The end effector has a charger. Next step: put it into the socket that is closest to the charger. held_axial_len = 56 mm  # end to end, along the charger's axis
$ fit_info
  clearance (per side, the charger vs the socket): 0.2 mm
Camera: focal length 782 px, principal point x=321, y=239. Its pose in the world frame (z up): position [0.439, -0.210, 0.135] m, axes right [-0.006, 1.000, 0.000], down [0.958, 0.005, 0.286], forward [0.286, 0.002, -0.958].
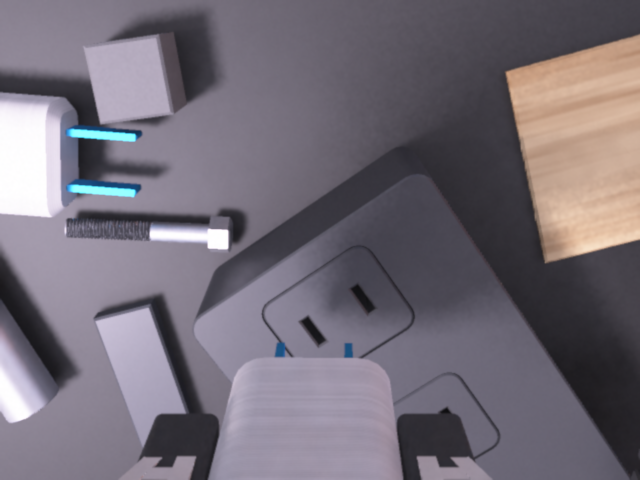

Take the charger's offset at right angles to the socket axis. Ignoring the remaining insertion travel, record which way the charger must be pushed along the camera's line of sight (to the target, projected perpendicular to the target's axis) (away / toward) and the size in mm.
Toward, 1.3 mm
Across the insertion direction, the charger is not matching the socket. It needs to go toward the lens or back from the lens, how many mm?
Toward the lens, 1.3 mm.
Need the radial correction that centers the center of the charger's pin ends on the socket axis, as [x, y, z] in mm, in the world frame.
[-1.5, 4.8, 0.0]
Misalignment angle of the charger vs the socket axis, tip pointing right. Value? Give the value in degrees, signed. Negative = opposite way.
+1
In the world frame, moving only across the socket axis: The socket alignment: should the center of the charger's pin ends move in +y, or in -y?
+y
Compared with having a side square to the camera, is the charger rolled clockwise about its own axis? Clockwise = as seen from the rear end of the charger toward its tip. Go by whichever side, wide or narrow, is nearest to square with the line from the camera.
no
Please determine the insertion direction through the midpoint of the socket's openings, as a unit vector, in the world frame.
[0.00, 0.00, -1.00]
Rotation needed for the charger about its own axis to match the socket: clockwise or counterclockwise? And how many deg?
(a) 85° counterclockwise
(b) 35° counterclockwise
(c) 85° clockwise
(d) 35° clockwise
b
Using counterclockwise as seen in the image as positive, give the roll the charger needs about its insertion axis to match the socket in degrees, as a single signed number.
35
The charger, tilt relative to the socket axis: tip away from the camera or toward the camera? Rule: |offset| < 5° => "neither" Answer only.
neither
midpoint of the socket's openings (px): x=338, y=315
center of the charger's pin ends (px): x=314, y=356
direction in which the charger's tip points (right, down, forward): [0.02, -0.31, 0.95]
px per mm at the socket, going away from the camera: 4.4
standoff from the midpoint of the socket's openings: 17.1 mm
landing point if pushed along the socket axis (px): x=315, y=322
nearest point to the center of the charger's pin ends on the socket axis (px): x=340, y=349
